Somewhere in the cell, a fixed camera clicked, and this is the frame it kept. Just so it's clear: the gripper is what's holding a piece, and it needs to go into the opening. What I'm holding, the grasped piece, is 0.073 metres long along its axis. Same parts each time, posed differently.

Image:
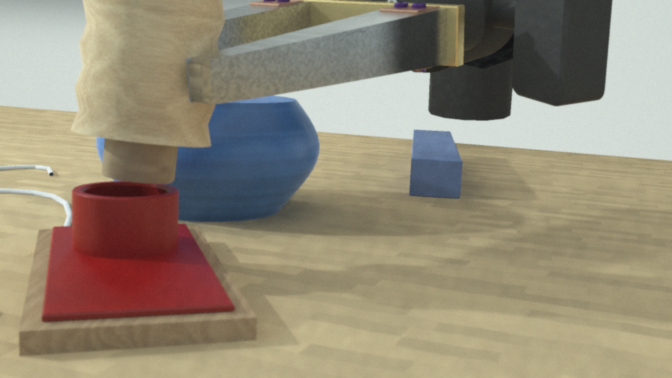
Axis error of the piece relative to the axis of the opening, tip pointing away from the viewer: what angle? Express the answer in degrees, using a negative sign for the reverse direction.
-2

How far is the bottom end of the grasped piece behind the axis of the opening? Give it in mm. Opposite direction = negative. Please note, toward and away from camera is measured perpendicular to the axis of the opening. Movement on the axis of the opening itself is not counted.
0.6
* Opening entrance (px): (126, 189)
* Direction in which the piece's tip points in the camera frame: [-0.13, 0.99, 0.11]
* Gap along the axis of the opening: 3.5 mm

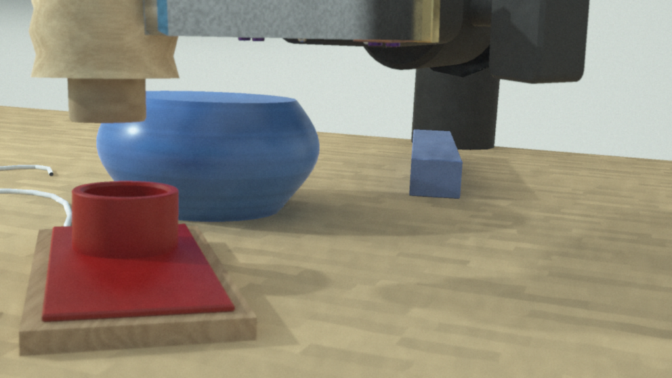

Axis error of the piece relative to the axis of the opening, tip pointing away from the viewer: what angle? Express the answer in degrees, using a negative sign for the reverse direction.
-2

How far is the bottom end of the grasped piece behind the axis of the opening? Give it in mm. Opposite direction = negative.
-5.5
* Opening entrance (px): (126, 189)
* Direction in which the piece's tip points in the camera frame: [-0.01, 0.99, 0.15]
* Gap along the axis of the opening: 22.3 mm

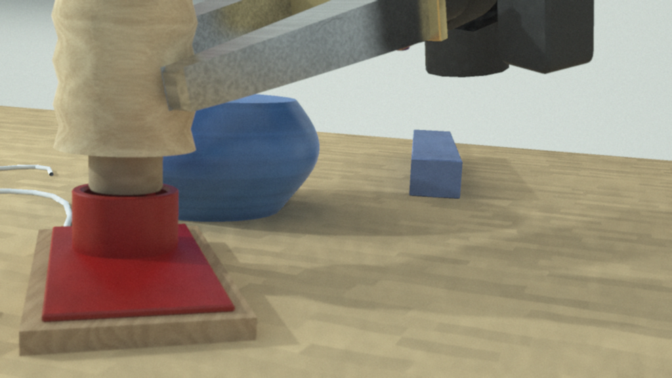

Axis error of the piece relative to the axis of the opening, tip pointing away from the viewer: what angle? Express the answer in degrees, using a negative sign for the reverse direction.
0

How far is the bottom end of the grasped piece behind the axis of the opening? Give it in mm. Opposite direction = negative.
0.0
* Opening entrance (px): (126, 189)
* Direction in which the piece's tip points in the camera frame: [-0.04, 0.98, 0.17]
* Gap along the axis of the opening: 0.1 mm

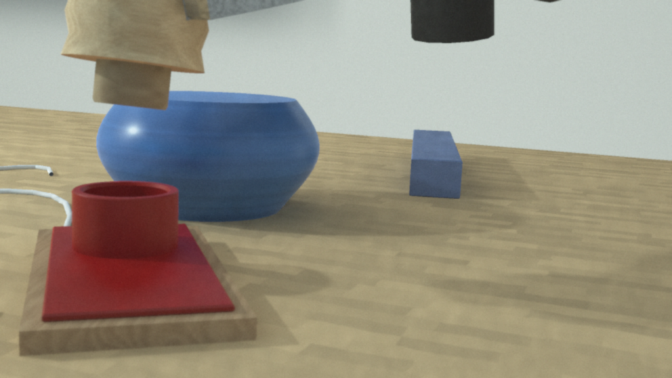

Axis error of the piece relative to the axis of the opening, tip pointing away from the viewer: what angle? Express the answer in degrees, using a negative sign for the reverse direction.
-4

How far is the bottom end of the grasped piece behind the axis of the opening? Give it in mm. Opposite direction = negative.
-1.5
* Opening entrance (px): (126, 189)
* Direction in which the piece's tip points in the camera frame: [-0.12, 0.99, 0.07]
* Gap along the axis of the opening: 26.7 mm

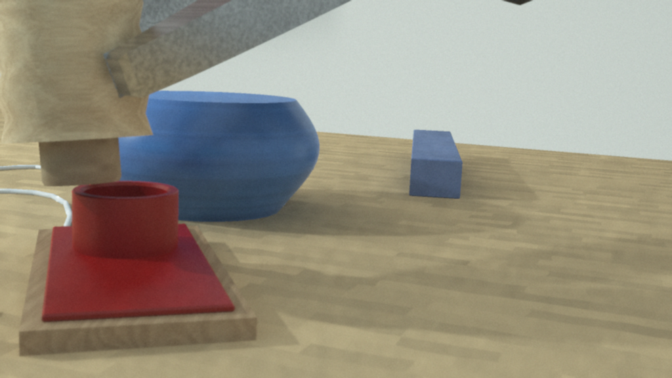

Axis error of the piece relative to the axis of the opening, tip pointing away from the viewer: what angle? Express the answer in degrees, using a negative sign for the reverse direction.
-6

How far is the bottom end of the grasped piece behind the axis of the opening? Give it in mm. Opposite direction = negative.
-11.2
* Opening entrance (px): (126, 189)
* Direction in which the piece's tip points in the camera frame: [0.05, 0.99, 0.09]
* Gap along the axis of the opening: 4.0 mm

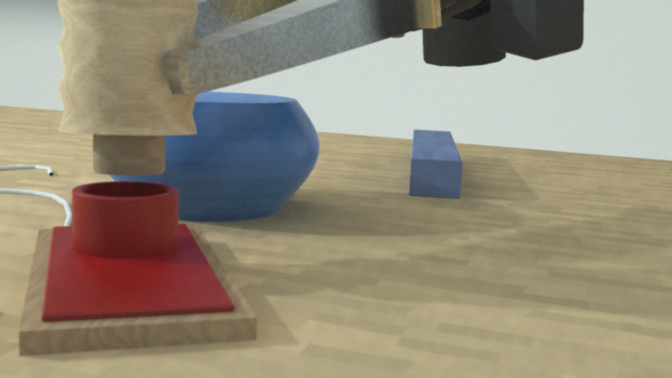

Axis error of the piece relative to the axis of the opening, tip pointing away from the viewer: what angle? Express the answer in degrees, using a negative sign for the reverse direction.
-4

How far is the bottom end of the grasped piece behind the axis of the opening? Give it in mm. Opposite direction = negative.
7.4
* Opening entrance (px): (126, 189)
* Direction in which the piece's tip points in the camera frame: [-0.03, 0.99, 0.11]
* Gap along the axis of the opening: 4.3 mm

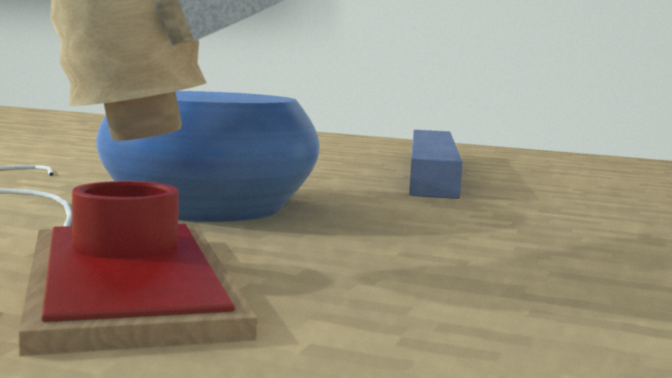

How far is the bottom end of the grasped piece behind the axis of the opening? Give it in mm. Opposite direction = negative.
5.5
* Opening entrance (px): (126, 189)
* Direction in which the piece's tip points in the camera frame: [0.15, 0.97, 0.21]
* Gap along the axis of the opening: 17.3 mm

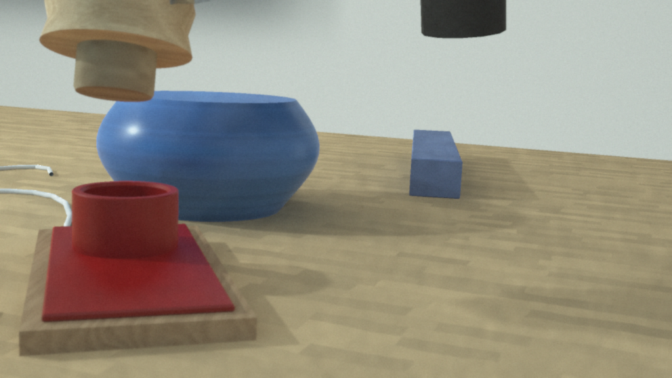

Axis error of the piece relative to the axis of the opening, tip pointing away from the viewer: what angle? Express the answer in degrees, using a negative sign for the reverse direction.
-14

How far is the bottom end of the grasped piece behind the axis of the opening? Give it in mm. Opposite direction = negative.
-16.1
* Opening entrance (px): (126, 189)
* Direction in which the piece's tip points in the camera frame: [-0.06, 0.99, -0.09]
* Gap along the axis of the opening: 31.1 mm
